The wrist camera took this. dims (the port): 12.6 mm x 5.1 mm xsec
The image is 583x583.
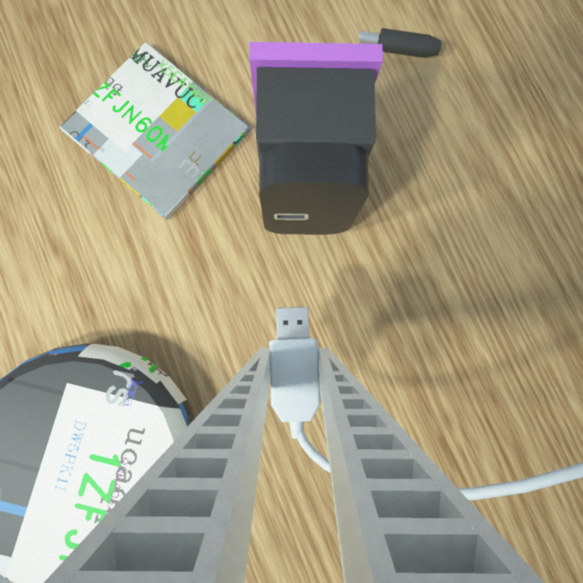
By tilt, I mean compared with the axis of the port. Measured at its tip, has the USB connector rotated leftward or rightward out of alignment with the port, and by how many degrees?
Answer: Leftward, 2°

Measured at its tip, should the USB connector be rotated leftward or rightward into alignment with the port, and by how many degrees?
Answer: Rightward, 2°

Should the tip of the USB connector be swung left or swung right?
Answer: It should be swung right.

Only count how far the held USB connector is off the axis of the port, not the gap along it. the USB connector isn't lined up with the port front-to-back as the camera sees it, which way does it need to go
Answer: back, away from the camera
